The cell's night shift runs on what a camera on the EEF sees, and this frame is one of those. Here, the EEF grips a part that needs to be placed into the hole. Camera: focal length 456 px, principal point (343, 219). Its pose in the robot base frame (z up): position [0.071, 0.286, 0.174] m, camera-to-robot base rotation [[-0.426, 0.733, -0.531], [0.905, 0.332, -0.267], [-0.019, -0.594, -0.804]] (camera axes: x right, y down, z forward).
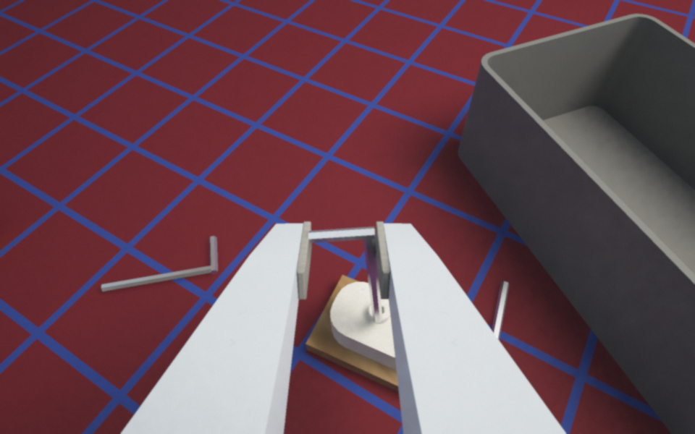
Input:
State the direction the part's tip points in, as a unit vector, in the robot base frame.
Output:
[0.05, 0.13, -0.99]
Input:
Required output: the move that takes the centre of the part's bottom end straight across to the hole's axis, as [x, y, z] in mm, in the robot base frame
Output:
[-4.3, -1.2, 0.0]
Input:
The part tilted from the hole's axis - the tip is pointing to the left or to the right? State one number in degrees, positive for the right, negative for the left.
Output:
+6
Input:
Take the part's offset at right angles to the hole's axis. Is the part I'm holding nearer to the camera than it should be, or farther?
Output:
It's nearer than it should be.
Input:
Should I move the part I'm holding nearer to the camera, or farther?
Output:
I should move it farther.
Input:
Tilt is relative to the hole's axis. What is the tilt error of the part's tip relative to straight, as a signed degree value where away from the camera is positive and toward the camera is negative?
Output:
-5°
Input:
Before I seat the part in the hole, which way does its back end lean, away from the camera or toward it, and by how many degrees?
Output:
Away from the camera, by 5 degrees.
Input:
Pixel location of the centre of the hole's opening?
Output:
(379, 309)
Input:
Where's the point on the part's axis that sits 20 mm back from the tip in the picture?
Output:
(374, 287)
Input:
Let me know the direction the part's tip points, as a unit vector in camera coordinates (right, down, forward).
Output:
[0.11, 0.67, 0.74]
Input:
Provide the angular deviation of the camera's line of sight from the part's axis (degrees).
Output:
30
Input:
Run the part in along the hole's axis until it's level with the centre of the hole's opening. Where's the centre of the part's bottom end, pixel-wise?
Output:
(377, 321)
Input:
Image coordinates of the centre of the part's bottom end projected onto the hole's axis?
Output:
(379, 307)
